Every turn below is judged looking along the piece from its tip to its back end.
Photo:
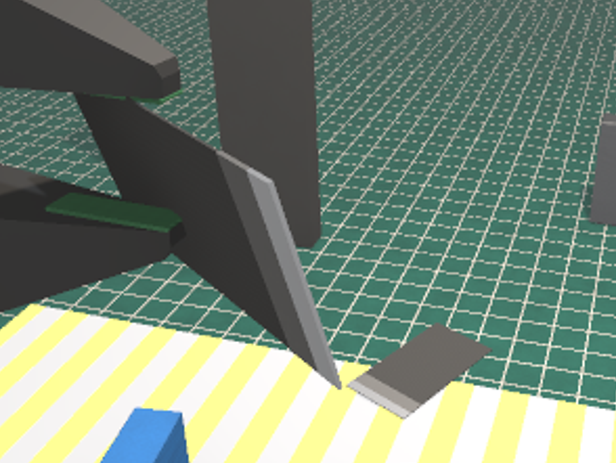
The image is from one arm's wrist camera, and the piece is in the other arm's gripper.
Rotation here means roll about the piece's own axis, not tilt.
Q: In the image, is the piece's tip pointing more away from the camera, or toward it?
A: toward

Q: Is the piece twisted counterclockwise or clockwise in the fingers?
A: counterclockwise
